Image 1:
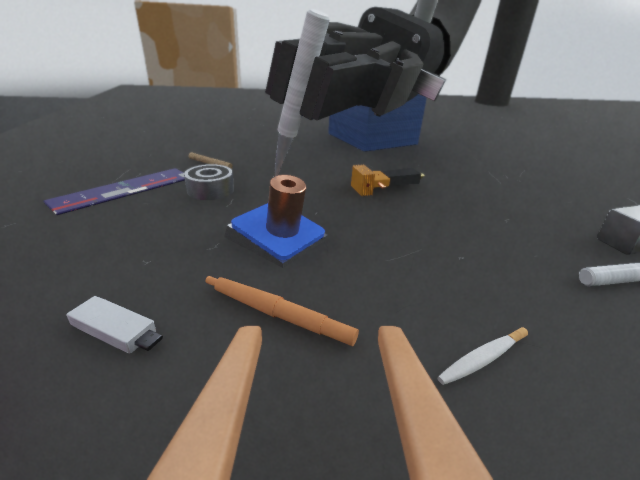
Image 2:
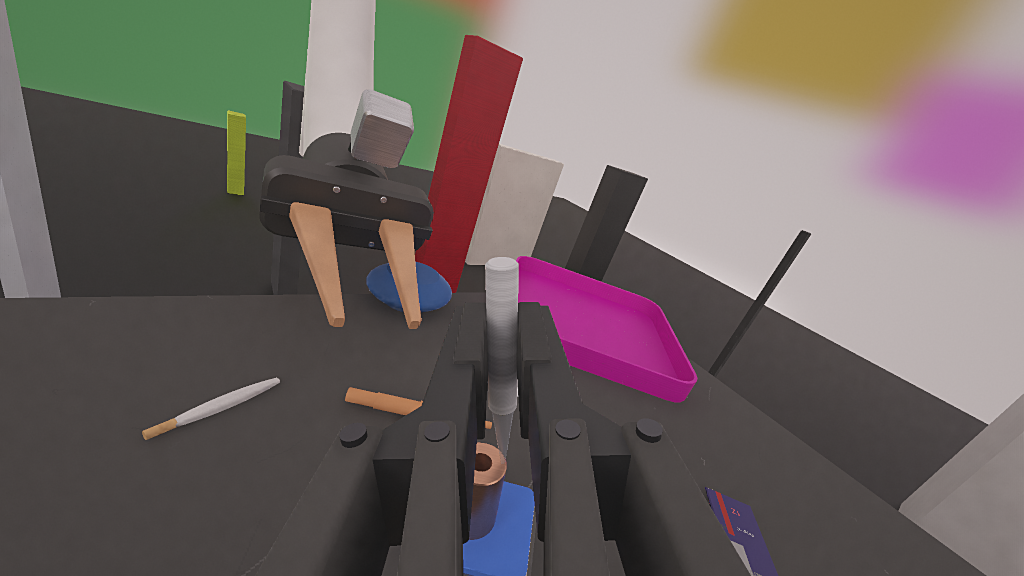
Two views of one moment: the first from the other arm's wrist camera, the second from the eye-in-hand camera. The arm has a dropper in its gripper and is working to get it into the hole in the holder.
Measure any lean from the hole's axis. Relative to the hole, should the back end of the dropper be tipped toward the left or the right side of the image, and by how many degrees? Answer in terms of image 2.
Toward the right side, 8.7 degrees
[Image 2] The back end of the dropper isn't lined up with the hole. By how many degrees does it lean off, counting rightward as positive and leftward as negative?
-8.7°
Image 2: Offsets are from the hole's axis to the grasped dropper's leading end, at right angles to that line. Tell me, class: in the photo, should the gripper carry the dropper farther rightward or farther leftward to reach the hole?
It should carry it farther leftward.
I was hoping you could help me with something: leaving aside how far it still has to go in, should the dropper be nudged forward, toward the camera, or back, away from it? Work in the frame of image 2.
forward
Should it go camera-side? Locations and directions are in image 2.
Yes.
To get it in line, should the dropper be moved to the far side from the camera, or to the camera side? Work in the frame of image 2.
To the camera side, 1.7 mm.
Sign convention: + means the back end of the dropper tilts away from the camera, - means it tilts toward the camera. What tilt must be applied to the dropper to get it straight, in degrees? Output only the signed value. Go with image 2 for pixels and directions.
+1.5
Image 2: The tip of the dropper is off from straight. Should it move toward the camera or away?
toward
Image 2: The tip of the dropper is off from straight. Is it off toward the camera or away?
away
